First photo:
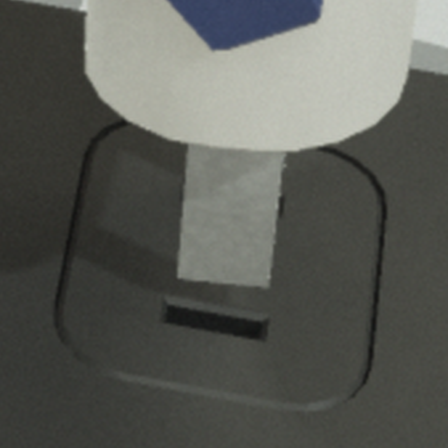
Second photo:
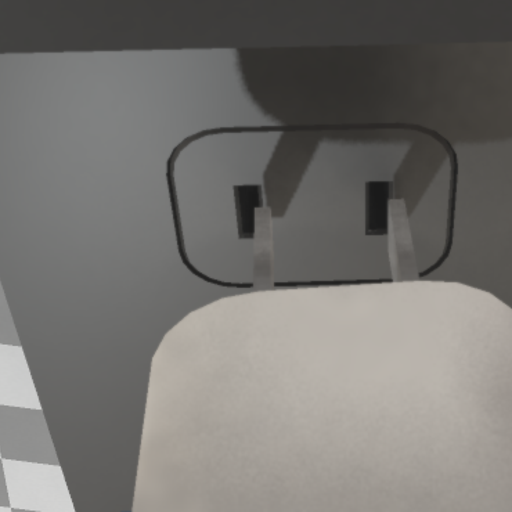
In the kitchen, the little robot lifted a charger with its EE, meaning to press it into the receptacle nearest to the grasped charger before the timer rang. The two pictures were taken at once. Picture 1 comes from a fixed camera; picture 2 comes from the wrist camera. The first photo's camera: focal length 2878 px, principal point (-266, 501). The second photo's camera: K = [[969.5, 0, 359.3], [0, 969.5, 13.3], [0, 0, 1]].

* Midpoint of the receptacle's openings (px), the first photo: (223, 256)
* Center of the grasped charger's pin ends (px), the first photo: (231, 221)
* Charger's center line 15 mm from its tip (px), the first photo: (248, 51)
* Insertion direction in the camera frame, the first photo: [-0.05, 0.65, 0.76]
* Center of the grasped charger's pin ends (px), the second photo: (330, 226)
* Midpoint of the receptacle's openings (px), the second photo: (314, 210)
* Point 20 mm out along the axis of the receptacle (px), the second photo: (313, 391)
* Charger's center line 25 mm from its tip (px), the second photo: (348, 451)
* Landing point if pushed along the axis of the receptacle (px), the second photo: (330, 210)
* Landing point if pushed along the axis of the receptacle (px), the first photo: (226, 242)
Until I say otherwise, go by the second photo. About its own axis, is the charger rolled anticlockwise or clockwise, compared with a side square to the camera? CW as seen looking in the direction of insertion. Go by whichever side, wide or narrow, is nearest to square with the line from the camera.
Clockwise
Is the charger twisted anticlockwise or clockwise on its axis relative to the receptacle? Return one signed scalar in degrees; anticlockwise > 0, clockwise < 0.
0
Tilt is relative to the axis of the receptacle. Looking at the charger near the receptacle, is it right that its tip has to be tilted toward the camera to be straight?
Yes
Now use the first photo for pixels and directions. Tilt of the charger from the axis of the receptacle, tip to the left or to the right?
Right
